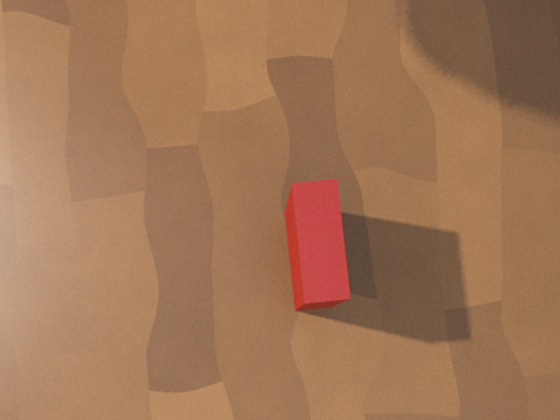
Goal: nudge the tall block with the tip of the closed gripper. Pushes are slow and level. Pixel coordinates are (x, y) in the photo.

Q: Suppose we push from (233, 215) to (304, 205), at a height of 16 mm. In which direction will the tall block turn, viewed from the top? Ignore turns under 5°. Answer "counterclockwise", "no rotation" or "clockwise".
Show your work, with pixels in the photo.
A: In the photo, it goes mostly right.
The center of mass is at (313, 251). Projected to the push's height, it's at (310, 256).
The push's line passes above the center of mass.
Pushing right, above the center of mass, turns it clockwise.
Answer: clockwise
